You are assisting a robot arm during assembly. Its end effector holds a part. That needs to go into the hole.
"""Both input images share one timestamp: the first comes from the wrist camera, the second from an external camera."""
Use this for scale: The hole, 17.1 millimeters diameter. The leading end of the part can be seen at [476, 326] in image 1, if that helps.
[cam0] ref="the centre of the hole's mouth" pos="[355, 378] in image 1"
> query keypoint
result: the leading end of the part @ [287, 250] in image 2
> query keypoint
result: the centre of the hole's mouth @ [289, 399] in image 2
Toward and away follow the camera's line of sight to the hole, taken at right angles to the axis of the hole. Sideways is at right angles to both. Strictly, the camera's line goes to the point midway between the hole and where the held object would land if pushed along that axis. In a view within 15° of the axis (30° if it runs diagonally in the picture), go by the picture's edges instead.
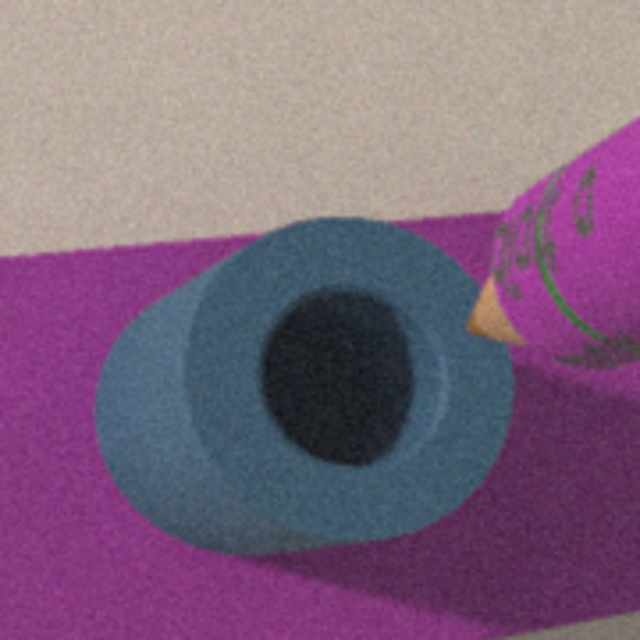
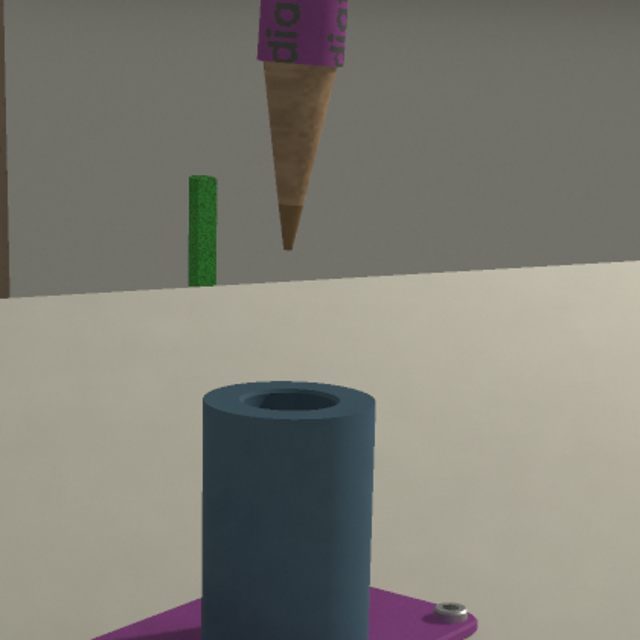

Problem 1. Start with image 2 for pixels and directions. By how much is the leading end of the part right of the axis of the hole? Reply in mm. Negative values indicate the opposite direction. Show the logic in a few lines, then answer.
Leading end at [287, 250], hole at [289, 399]
Gap along the axis ≈ 27.9 mm
Pushed straight in, it lands at [284, 403]
Its miss has a component of 4.9 px left
Scale that way ≈ 5.5 px/mm
Offset = 4.9 / 5.5 = 0.9 mm
Answer: -0.9

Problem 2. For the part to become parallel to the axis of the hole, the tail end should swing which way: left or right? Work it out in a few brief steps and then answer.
Leading end at [287, 250]
30 mm back along its center line: [299, 76]
If it were straight, that would be at [291, 76]
The difference has a component of 8.3 px right
At about 5.8 px/mm, that's 8.3 / 5.8 = 1.4 mm
Its tail end leans asin(1.4 / 30) = 3° that way, so its leading end points left
Answer: Left

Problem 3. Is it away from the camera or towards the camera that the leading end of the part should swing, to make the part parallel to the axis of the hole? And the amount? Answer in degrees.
1° away

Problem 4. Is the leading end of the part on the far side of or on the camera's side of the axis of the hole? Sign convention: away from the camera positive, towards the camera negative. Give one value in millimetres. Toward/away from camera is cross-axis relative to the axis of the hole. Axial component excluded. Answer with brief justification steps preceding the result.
Image 2: leading end at [287, 250], hole at [289, 399]
Image 1: leading end at [476, 326], hole at [355, 378]
Let g be the gap along the axis, d the offset away from image 2's camera, and s the offset to the right in image 2
s ≈ -0.9 mm
In image 2 it looks 26.4 mm out along the axis: 0.98 g + 0.22 d = 26.4
In image 1 it looks 11.2 mm out along the axis: 0.28 g - 0.86 d - 0.43 s = 11.2
Solving: g = 27.7 mm, d = -3.5 mm
Answer: -3.5
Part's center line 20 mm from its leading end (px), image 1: [542, 293]
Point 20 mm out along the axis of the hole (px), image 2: [292, 291]
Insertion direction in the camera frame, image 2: [-0.03, 0.97, 0.25]
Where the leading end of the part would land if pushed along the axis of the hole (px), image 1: [386, 359]

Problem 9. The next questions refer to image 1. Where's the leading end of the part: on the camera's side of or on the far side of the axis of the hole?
Far side

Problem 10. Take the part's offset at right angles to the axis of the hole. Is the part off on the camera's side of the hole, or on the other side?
the other side

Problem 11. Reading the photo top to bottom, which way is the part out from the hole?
Toward the top

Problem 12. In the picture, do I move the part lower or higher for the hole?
Move it lower in the picture.
